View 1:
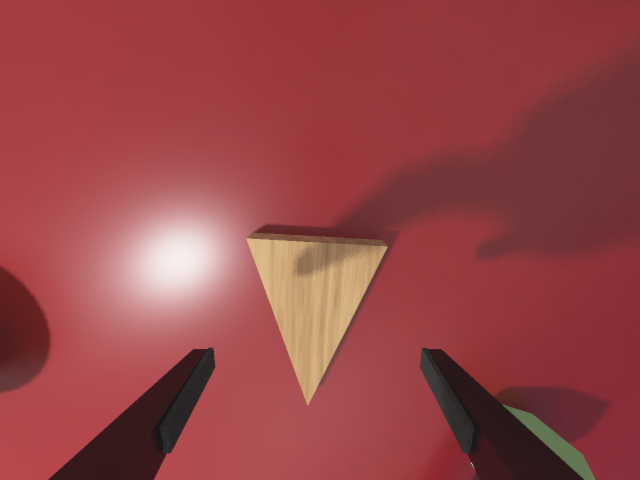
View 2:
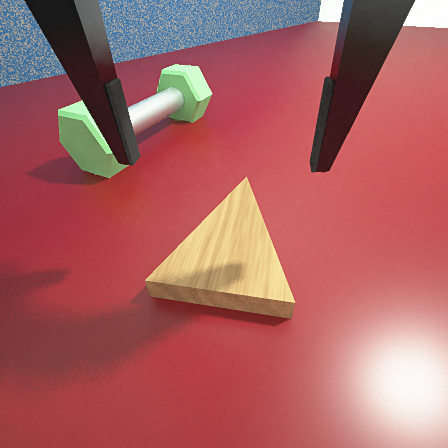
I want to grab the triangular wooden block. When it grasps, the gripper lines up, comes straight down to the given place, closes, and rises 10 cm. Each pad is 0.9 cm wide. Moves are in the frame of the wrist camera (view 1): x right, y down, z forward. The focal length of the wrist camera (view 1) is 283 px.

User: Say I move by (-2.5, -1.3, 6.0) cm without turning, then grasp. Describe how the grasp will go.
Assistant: A finger hits the triangular wooden block on the way in.
